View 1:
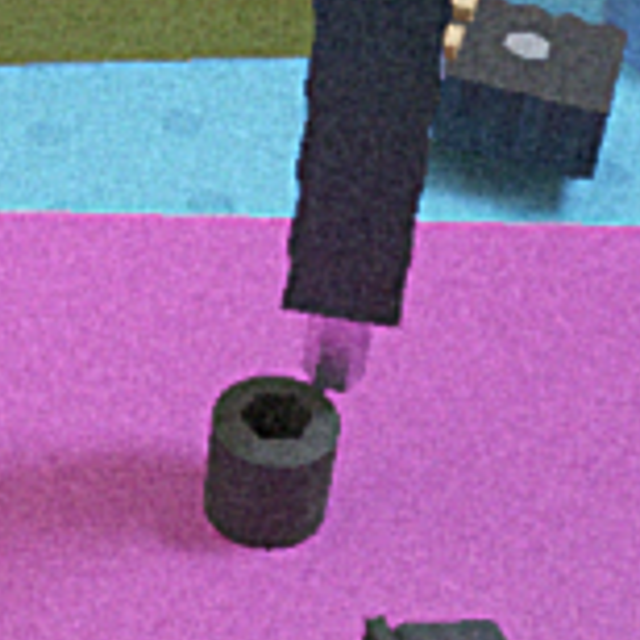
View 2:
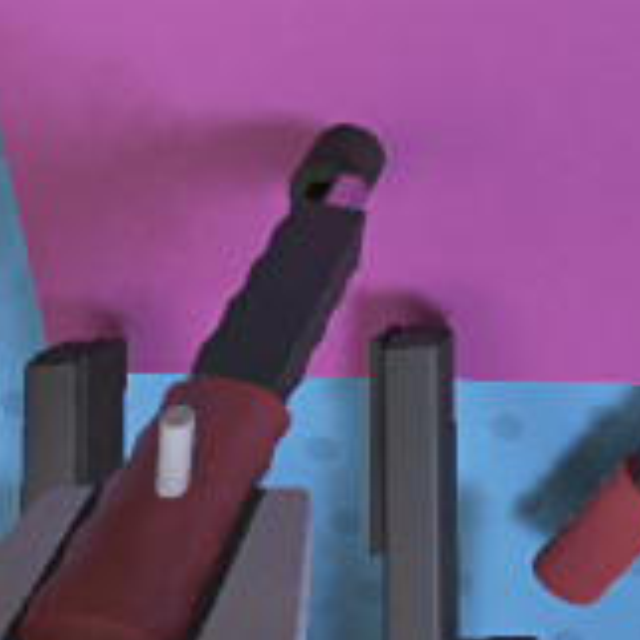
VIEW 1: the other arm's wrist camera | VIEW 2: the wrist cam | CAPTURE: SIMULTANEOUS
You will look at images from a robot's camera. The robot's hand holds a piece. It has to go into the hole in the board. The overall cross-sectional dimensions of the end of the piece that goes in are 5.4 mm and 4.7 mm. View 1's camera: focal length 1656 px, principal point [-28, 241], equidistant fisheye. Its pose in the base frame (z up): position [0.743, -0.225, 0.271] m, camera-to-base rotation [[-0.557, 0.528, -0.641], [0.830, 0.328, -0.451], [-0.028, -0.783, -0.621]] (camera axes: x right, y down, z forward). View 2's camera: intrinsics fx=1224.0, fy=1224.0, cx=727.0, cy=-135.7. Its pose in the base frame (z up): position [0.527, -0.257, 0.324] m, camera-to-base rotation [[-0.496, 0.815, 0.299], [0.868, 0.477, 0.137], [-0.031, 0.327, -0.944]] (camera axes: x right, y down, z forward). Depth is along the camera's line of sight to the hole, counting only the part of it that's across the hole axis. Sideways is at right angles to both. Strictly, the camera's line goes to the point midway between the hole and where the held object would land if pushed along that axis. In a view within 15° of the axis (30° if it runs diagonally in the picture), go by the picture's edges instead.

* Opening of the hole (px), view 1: [276, 415]
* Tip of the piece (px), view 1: [332, 373]
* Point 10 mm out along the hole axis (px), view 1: [288, 326]
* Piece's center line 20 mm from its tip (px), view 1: [360, 182]
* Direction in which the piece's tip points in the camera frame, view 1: [0.03, 0.78, 0.62]
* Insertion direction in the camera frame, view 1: [0.03, 0.78, 0.62]
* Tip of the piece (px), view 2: [350, 189]
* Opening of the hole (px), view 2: [325, 196]
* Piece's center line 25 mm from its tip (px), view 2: [285, 306]
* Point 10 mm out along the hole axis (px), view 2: [300, 239]
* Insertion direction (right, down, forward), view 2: [0.03, -0.33, 0.94]
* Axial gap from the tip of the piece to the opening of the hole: 2.3 mm
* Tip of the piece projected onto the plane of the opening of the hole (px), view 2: [355, 180]
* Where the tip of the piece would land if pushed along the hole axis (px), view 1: [329, 393]
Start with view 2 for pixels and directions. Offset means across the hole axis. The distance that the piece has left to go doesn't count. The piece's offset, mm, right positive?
2.6 mm
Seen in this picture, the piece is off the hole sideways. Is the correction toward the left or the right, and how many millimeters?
Toward the left, 2.6 mm
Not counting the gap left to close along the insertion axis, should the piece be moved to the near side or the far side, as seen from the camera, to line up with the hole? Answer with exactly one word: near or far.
far
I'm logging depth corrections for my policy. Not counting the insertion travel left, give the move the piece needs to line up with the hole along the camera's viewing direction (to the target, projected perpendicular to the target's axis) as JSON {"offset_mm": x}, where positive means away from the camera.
{"offset_mm": 4.9}
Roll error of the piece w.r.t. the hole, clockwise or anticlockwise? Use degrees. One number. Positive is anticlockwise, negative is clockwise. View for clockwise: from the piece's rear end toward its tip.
-12
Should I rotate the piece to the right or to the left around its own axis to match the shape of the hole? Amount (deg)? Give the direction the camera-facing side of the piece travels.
12° left
